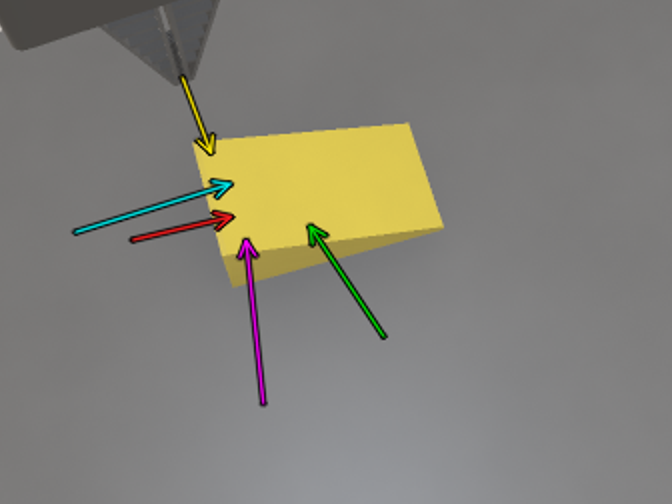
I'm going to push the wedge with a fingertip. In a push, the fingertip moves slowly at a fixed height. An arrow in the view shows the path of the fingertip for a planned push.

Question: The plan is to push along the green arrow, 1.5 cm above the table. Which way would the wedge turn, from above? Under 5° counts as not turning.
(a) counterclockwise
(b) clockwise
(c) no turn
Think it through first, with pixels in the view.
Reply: The push goes from (383, 336) to (310, 226).
In the view, it goes mostly up.
The center of mass is at (292, 200). Projected to the push's height, it's at (291, 196).
The push's line passes through the center of mass.
Pushing up, through the center of mass, slides it with almost no turn.
Answer: c
